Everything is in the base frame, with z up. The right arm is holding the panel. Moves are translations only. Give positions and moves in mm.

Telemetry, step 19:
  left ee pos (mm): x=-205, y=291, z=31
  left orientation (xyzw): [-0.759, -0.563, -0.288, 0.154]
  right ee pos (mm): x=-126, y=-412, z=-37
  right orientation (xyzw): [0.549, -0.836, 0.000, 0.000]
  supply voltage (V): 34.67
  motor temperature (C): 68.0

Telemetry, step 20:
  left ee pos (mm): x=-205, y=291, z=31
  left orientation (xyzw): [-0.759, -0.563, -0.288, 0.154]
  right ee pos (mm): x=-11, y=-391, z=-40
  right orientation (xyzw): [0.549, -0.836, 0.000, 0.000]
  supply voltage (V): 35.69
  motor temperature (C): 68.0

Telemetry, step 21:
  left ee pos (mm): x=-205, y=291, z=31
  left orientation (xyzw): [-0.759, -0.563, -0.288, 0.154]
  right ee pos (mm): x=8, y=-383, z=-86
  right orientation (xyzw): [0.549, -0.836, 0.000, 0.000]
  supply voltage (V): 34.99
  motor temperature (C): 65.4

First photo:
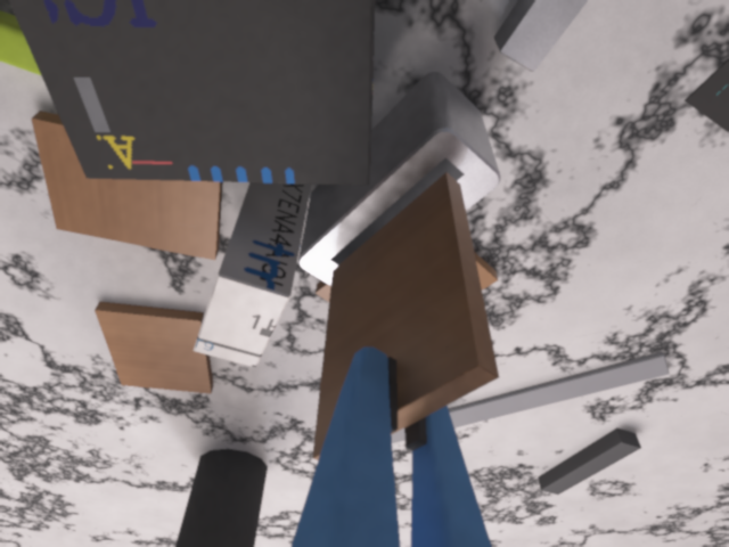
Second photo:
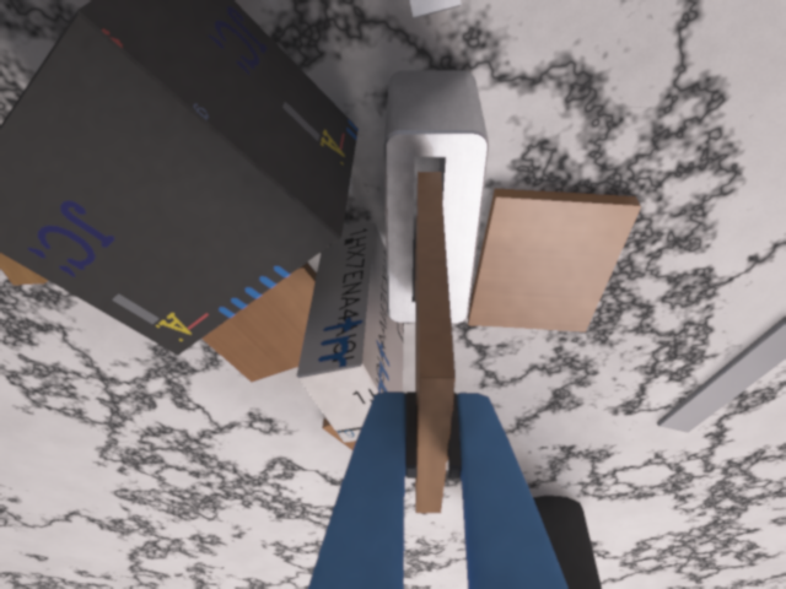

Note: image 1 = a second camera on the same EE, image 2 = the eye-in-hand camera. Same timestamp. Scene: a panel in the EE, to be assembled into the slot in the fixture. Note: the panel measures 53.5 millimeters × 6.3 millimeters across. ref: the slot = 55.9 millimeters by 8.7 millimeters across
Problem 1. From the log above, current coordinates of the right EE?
x=8, y=-383, z=-86
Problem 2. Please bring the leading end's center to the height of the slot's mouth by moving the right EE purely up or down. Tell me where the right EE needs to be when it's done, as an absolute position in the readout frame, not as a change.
x=8, y=-383, z=-92
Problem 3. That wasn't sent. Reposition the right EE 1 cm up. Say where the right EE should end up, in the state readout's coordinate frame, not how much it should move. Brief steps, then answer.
Now at x=8, y=-383, z=-86
Move by x=0, y=0, z=10
x: 8 + 0 = 8
y: -383 + 0 = -383
z: -86 + 10 = -76
Final answer: x=8, y=-383, z=-76
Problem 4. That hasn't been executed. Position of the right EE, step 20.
x=-11, y=-391, z=-40
